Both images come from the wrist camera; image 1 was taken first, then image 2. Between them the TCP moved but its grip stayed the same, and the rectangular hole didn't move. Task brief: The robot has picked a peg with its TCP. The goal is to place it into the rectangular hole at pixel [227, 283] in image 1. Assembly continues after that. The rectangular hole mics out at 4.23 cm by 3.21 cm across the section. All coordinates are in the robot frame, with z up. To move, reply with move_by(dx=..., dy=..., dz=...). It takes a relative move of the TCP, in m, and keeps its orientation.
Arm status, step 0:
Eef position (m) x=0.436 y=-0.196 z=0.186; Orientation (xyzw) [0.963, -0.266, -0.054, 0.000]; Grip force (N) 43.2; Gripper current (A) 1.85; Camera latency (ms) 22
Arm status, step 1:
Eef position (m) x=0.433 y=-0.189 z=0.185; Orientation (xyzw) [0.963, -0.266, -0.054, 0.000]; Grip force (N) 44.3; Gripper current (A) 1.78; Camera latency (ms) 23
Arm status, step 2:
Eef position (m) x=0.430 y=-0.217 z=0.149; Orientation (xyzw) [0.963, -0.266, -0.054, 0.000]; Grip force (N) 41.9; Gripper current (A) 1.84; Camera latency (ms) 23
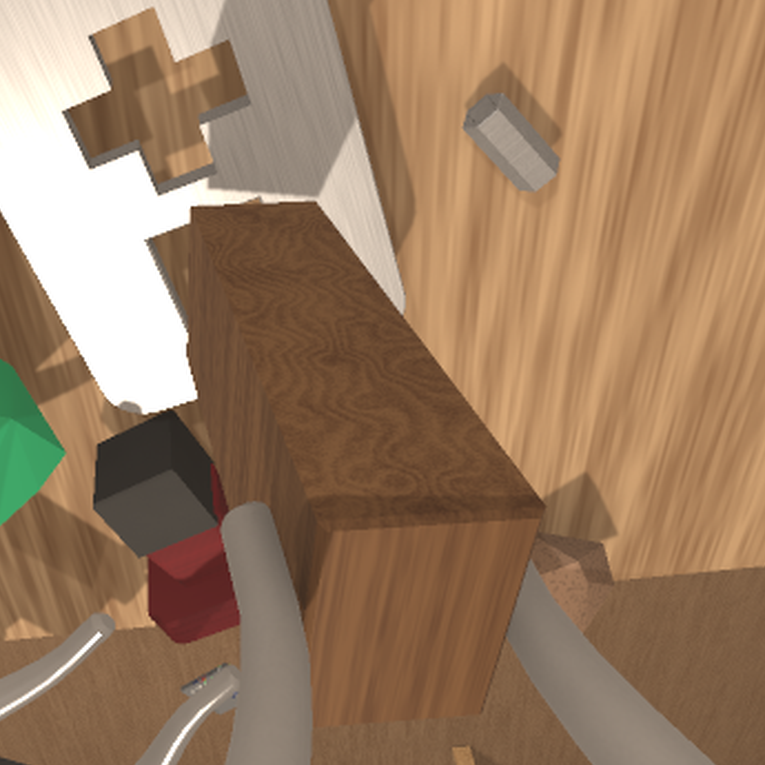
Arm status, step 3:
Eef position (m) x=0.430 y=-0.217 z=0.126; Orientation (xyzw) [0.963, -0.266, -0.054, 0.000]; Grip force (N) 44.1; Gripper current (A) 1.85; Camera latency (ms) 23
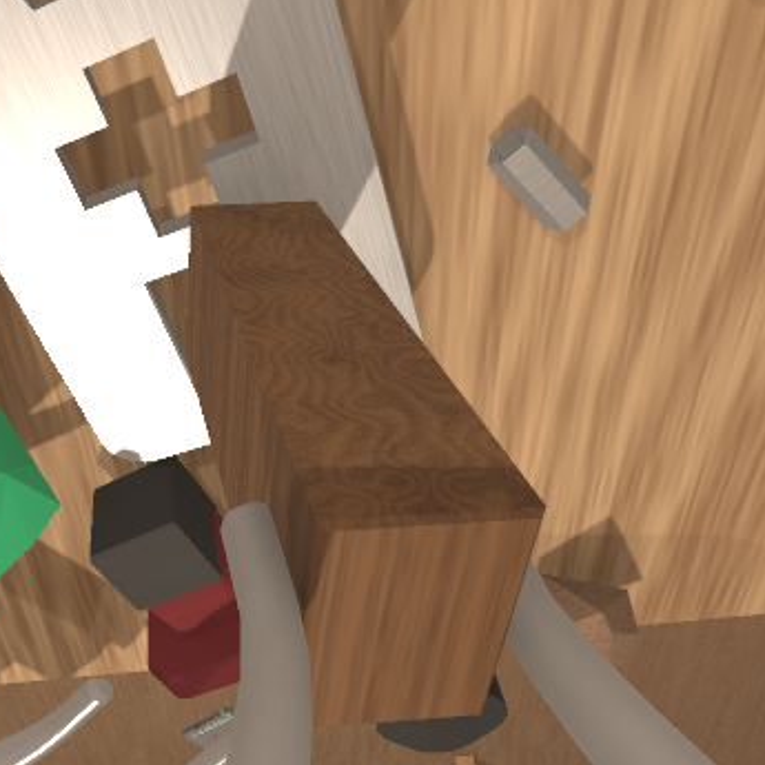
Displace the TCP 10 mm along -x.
move_by(dx=-0.010, dy=0.000, dz=0.000)

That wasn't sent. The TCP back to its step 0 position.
move_by(dx=0.006, dy=0.021, dz=0.060)
